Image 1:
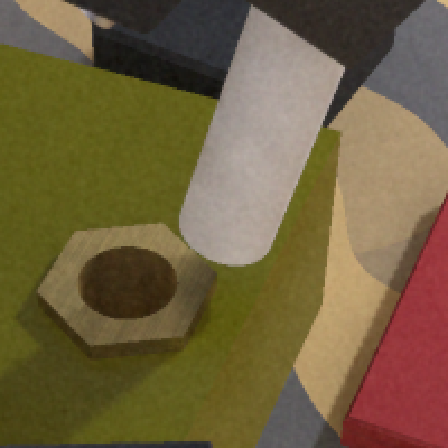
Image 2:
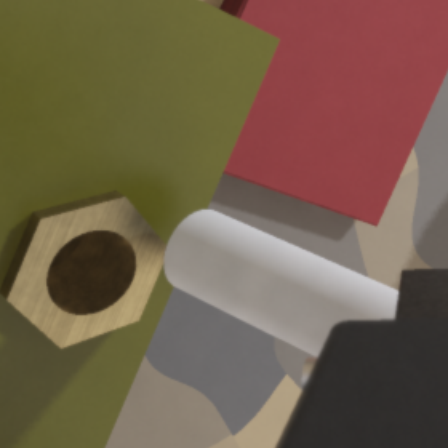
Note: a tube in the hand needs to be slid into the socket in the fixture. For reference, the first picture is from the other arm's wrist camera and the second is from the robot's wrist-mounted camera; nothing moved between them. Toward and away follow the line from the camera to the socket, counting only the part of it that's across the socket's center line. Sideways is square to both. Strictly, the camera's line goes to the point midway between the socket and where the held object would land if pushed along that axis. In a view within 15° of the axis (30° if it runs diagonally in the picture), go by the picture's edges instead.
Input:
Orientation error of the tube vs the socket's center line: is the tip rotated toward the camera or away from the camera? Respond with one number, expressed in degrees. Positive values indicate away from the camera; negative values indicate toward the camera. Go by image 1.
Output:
+1

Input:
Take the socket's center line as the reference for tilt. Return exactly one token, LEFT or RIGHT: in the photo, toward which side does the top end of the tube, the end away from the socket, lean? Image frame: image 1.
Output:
RIGHT

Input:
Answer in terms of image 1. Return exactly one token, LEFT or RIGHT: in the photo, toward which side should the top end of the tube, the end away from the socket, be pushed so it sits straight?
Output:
LEFT

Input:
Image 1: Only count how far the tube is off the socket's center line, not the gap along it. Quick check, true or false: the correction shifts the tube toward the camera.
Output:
True

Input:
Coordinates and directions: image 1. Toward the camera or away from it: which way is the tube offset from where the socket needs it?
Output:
Away
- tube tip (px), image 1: [225, 229]
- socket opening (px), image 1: [127, 282]
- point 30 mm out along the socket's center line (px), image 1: [122, 99]
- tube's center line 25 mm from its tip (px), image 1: [282, 80]
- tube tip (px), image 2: [197, 249]
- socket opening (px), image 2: [93, 273]
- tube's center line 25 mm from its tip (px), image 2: [333, 313]
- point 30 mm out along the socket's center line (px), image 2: [208, 368]
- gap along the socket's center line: 0.59 cm
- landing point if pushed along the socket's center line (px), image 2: [176, 234]
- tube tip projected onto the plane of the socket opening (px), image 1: [224, 261]
